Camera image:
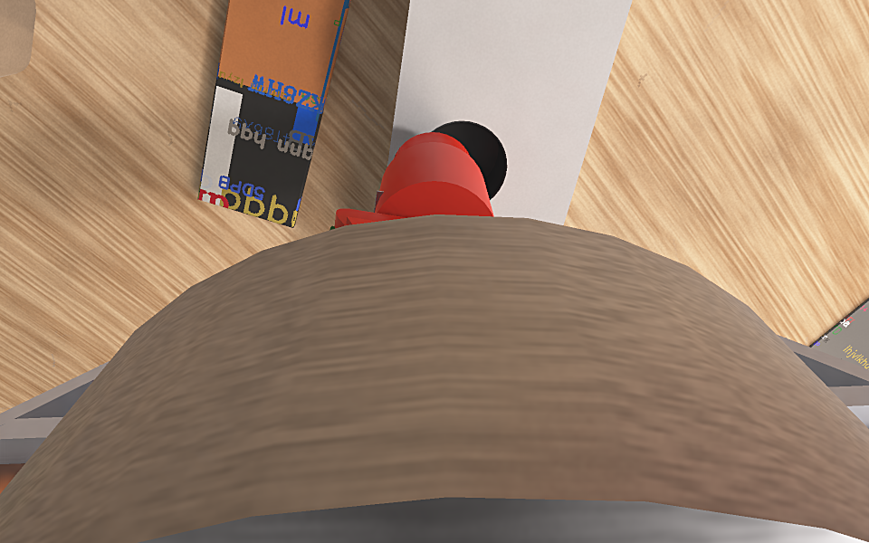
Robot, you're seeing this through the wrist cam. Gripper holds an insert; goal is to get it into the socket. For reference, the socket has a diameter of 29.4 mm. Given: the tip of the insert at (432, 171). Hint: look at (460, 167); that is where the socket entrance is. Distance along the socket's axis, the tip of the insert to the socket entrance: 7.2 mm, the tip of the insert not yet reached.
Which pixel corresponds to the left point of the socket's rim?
(416, 172)

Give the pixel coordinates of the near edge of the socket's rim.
(456, 123)

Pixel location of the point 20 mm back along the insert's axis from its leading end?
(432, 193)

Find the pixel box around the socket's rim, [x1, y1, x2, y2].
[416, 122, 505, 209]

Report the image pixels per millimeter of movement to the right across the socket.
3.1

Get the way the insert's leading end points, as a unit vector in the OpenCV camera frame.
[-0.01, -0.47, 0.88]

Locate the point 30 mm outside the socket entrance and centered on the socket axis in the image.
(466, 200)

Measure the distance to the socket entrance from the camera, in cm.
18.5 cm

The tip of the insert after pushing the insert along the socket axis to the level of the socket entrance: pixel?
(432, 165)

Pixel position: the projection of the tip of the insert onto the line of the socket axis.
(461, 174)

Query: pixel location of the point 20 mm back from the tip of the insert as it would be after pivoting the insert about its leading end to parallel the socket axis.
(432, 193)

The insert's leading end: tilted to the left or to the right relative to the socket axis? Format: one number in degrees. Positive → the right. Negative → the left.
0

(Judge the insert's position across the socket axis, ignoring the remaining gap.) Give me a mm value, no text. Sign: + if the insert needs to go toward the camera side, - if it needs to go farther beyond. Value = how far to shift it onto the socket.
-2.0

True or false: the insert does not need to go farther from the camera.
False
